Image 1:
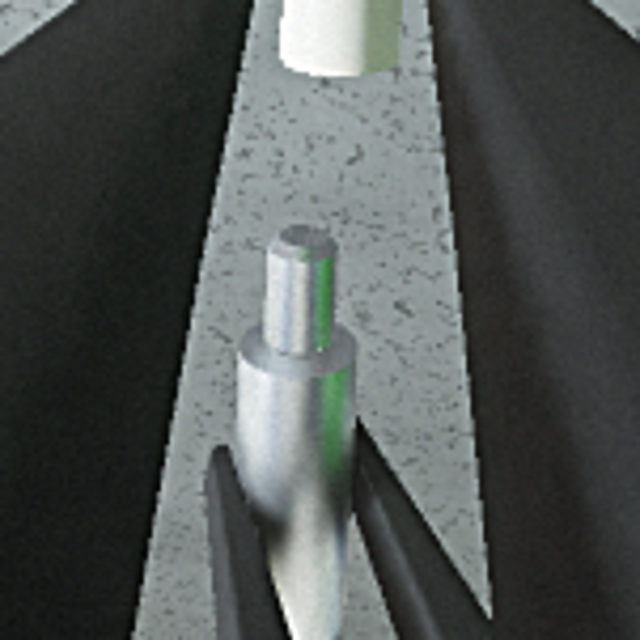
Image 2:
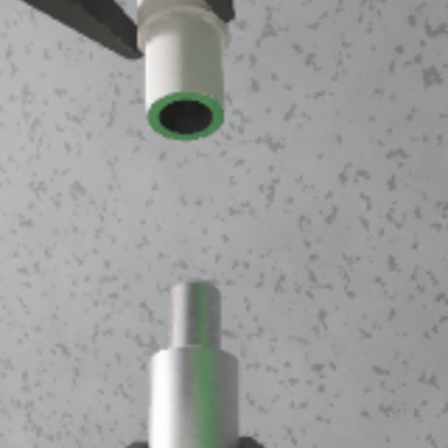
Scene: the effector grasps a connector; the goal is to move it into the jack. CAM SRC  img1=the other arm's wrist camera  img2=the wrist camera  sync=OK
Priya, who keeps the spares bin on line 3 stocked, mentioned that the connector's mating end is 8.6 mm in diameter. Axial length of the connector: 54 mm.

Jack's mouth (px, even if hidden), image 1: (341, 57)
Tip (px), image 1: (303, 235)
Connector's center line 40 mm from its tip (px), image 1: (290, 546)
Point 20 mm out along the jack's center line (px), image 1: (339, 228)
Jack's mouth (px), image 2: (185, 117)
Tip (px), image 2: (195, 286)
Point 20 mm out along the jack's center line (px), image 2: (188, 222)
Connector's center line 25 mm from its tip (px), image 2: (194, 426)
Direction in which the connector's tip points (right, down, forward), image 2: [0.00, -0.95, 0.31]
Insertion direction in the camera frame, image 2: [-0.04, -0.95, 0.30]
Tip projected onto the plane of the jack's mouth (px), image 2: (191, 156)
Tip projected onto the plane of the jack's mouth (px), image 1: (306, 29)
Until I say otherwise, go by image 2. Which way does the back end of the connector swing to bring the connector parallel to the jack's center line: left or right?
Right
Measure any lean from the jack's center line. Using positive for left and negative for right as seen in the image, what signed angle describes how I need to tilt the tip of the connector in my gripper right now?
2°
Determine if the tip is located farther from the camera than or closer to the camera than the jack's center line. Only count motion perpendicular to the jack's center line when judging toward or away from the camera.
Farther
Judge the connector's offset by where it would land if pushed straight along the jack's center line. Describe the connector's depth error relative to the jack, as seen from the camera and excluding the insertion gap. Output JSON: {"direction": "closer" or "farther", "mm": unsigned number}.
{"direction": "farther", "mm": 11.4}
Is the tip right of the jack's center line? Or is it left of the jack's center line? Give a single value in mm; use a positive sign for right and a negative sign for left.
0.8
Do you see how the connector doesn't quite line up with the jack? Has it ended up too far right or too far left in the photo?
It's ended up too far right.
